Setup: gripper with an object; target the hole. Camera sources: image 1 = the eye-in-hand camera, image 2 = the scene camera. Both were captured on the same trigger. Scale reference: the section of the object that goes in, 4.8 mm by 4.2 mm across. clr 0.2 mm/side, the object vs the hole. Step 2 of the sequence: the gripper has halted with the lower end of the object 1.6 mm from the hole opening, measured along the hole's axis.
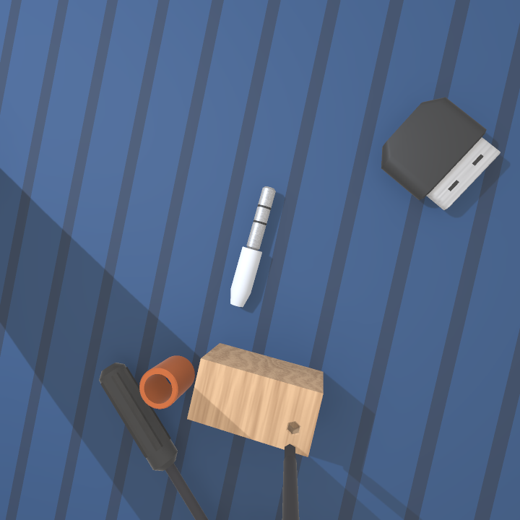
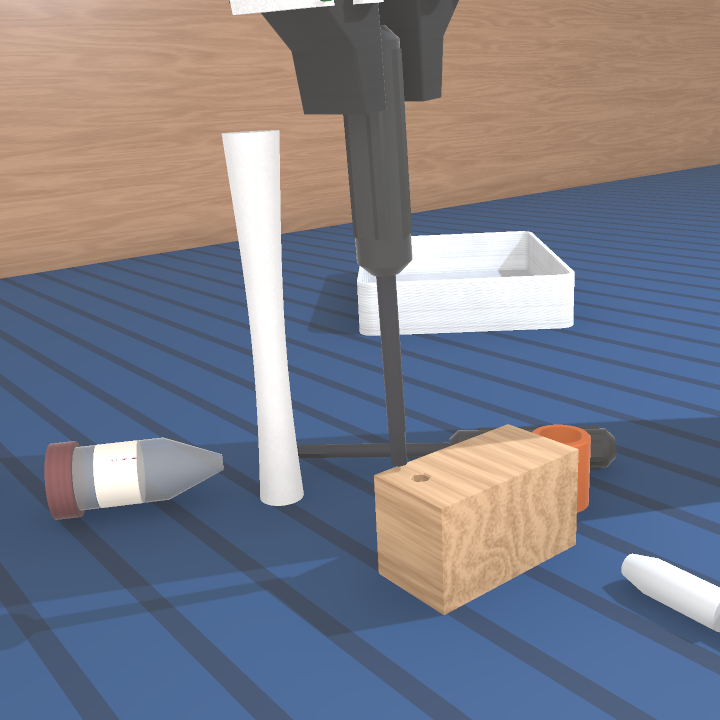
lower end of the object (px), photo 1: (289, 449)
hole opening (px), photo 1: (293, 428)
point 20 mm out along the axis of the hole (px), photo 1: (289, 453)
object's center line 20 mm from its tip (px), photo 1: (290, 476)
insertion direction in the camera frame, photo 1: [0.16, 0.00, 0.99]
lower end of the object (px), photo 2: (399, 463)
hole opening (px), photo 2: (420, 477)
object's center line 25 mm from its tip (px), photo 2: (393, 378)
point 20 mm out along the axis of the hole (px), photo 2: (417, 405)
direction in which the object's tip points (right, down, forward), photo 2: [0.08, 0.92, 0.38]
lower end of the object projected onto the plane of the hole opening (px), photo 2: (399, 468)
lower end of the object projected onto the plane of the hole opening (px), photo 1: (290, 447)
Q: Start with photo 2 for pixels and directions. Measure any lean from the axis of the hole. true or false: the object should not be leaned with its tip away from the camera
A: true
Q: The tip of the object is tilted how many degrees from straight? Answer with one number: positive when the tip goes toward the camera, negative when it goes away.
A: -5.3°
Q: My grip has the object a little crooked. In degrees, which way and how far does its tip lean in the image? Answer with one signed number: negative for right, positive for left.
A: -1.5°
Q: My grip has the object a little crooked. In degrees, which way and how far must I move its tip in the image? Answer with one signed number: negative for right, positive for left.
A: 1.5°
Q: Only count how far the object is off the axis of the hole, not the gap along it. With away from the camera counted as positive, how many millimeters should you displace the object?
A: -6 mm
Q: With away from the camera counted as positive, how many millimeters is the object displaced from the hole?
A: 6 mm
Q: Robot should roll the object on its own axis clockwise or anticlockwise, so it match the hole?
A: clockwise
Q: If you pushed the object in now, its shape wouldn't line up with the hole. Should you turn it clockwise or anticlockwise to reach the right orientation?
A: Turn it clockwise.
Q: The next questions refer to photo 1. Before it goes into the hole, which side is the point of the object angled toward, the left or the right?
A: It's angled toward the left.
